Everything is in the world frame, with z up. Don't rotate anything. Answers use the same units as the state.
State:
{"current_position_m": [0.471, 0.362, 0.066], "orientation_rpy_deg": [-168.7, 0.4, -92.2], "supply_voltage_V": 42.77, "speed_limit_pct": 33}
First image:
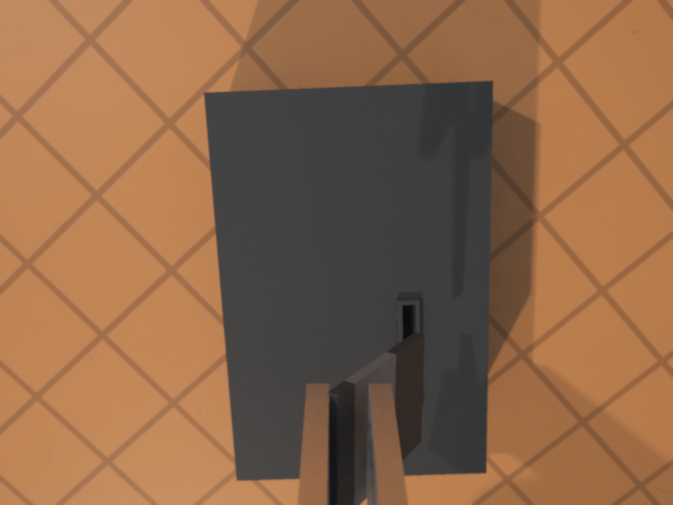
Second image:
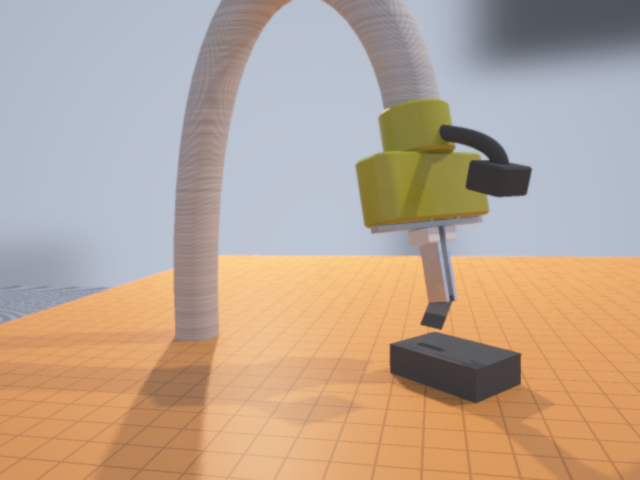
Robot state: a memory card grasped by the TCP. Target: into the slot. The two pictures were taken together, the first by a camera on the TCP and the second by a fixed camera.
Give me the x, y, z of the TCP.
[0.471, 0.362, 0.066]

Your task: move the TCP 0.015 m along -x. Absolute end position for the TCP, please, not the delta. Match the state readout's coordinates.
[0.456, 0.362, 0.066]
